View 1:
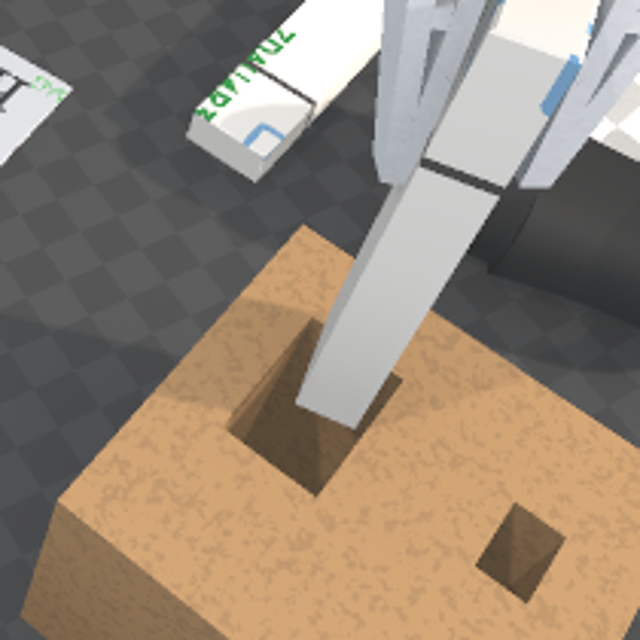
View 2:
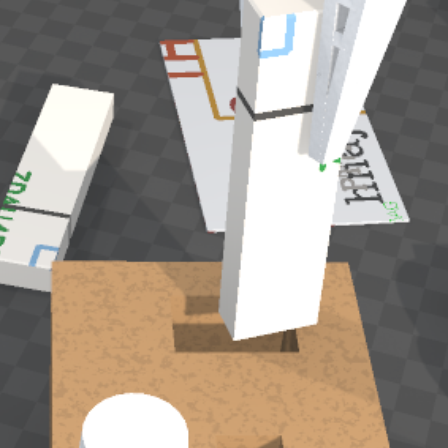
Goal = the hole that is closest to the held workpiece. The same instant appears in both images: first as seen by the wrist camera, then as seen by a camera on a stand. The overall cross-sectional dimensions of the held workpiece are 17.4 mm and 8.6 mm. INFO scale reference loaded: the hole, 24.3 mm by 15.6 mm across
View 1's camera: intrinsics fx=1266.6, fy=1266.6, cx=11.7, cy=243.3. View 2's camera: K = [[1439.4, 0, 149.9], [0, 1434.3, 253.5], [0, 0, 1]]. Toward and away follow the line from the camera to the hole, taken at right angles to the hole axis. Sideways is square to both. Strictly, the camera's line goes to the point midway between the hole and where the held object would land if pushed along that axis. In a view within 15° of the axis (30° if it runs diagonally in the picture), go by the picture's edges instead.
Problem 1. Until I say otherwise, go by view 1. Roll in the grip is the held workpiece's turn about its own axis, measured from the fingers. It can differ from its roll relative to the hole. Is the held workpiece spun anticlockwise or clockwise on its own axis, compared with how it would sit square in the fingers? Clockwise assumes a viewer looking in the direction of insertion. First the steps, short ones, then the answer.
Across its tip, its midline runs from (315, 358) to (367, 379)
Square in the fingers, that would run from (314, 367) to (368, 370)
So it's rolled about 24° clockwise
Final answer: Clockwise

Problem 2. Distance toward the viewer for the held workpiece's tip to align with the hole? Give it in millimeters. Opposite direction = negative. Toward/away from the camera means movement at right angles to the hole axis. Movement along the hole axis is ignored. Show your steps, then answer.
View 1: tip at (341, 368), hole at (314, 403)
View 2: tip at (267, 319), hole at (233, 323)
Let g be the gap along the axis, d the offset away from view 1's camera, and s the offset to the right in view 1
s ≈ 0.6 mm
In view 1 it looks 6.1 mm out along the axis: 0.56 g + 0.83 d = 6.1
In view 2 it looks 6.5 mm across the axis (right is positive): 0.96 d + 0.27 s = 6.5
Solving: g = 1.1 mm, d = 6.6 mm
Final answer: 6.6

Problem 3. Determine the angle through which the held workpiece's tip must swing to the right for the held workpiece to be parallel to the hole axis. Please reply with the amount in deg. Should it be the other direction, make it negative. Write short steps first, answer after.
Tip at (341, 368)
50 mm back along its center line: (467, 143)
If it were straight, that would be at (484, 143)
The difference has a component of 14.6 px to the left
At about 9.46 px/mm, that's 14.6 / 9.46 = 1.5 mm
Its top leans asin(1.5 / 50) = 2° that way, so its tip points to the right
Final answer: -2

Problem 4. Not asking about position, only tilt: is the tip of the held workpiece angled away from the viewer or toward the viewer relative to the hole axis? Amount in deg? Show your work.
If it were straight, the held workpiece would be seen about 36° from end-on
It's seen about 34° from end-on
Its top leans 36 - 34 = 2° toward the viewer, so its tip points away from the viewer
Final answer: Away, 2°

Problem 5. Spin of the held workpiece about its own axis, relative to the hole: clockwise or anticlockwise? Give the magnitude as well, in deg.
Anticlockwise, 14°

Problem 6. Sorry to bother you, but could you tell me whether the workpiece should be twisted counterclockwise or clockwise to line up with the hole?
Clockwise
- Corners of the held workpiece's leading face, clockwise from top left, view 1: (332, 314), (382, 335), (351, 426), (298, 403)
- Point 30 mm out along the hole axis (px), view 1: (388, 285)
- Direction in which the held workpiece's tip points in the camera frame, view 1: [-0.06, 0.57, 0.82]
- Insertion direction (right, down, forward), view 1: [-0.10, 0.57, 0.81]
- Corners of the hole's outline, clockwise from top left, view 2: (169, 296), (289, 296), (299, 352), (175, 352)
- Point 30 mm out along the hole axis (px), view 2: (249, 209)
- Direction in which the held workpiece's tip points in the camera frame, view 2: [-0.03, 0.75, 0.66]
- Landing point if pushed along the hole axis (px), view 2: (266, 323)
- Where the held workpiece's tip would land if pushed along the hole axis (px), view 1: (338, 373)

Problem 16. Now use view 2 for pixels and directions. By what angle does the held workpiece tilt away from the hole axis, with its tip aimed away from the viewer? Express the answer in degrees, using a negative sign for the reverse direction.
-1

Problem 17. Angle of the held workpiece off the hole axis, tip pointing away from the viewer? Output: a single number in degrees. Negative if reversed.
-1

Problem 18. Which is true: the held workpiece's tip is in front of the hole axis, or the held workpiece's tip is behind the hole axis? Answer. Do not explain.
Behind

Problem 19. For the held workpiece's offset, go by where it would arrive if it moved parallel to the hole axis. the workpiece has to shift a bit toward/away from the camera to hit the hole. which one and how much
toward, 1.3 mm
